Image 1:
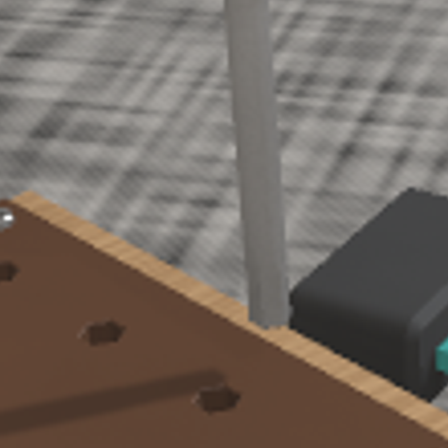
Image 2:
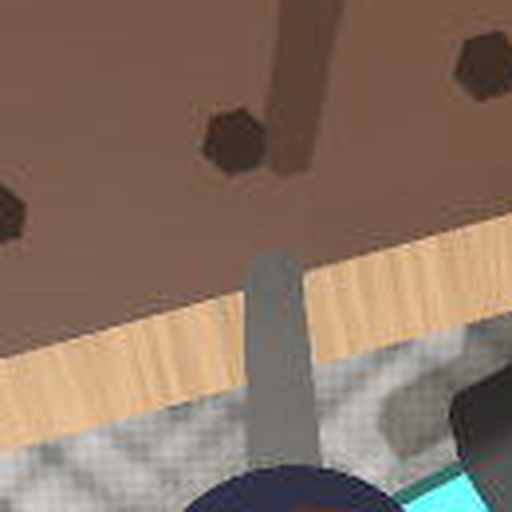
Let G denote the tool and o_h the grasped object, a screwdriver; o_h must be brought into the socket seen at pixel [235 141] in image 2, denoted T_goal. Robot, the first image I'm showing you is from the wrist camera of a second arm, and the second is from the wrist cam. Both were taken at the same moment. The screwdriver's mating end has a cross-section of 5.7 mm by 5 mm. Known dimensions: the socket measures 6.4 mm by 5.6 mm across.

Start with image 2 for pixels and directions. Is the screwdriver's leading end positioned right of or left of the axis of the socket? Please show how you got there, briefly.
Tip at (272, 273), socket at (235, 141)
Gap along the axis ≈ 7.5 mm
Pushed straight in, it lands at (271, 244)
Its miss has a component of 34.0 px right
Scale that way ≈ 10.32 px/mm
Offset = 34.0 / 10.32 = 3.3 mm
Answer: right
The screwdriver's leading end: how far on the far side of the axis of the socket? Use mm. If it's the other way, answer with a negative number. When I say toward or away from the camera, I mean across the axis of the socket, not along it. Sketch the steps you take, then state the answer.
Image 2: tip at (272, 273), socket at (235, 141)
Image 1: tip at (270, 320), socket at (217, 398)
Let g be the gap along the axis, d the offset away from image 2's camera, and s the offset to the right in image 2
s ≈ 3.3 mm
In image 2 it looks 11.9 mm out along the axis: 0.31 g + 0.95 d - 0.03 s = 11.9
In image 1 it looks 10.1 mm out along the axis: 0.83 g + 0.21 d + 0.52 s = 10.1
Solving: g = 7.5 mm, d = 10.2 mm
Answer: 10.2
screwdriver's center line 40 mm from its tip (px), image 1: (250, 52)
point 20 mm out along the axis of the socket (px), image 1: (206, 272)
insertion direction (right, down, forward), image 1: [0.05, 0.83, 0.55]
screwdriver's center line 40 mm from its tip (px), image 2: (285, 480)
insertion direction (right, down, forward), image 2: [-0.03, -0.59, 0.81]
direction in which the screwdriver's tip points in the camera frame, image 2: [-0.04, -0.59, 0.81]
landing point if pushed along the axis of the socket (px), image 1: (273, 365)
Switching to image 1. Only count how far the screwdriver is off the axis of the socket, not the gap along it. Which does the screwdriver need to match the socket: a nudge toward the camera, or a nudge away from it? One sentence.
It needs a nudge toward the camera.
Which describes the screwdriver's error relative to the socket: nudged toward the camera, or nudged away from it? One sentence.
It's nudged away from the camera.
